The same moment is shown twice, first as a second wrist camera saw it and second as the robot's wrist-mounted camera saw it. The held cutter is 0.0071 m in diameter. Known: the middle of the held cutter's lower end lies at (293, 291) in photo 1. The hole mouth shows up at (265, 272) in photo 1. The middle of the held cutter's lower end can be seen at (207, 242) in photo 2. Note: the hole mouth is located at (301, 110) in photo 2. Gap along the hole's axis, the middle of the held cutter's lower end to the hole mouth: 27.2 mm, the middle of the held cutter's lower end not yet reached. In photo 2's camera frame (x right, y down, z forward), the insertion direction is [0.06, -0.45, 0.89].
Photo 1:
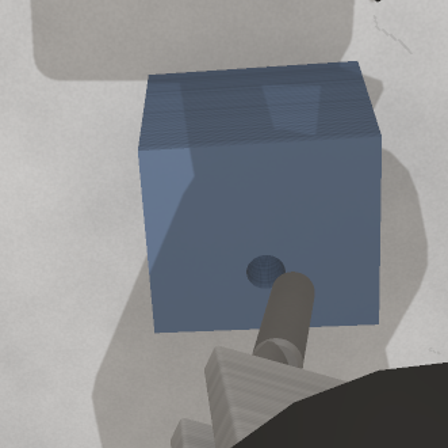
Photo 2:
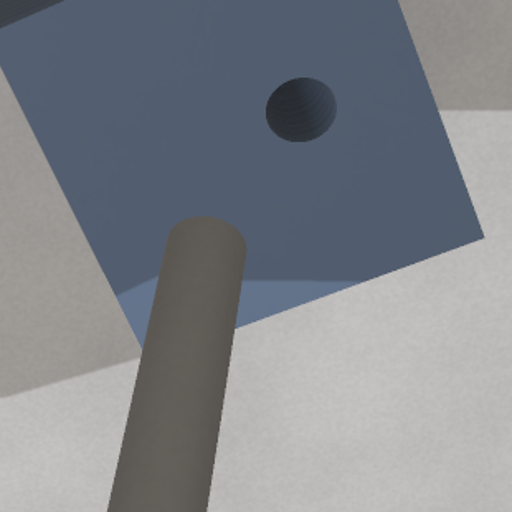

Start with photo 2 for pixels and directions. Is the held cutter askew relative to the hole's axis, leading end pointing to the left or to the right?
Right
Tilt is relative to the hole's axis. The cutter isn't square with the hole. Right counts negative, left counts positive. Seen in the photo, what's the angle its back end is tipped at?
14°
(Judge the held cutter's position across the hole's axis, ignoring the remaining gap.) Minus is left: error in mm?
-12.1 mm
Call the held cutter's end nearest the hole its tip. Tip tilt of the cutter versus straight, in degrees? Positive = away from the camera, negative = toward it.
-8°
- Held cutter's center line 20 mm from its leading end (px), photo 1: (285, 326)
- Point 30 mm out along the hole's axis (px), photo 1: (272, 359)
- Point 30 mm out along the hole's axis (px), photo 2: (353, 245)
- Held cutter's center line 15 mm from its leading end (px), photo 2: (185, 359)
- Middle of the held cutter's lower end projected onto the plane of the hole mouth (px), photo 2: (184, 121)
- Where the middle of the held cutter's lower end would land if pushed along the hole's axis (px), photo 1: (284, 217)
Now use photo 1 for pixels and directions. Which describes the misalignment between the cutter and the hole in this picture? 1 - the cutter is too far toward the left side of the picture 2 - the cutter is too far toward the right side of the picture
2
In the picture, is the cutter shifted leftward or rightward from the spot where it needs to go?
It's shifted rightward.
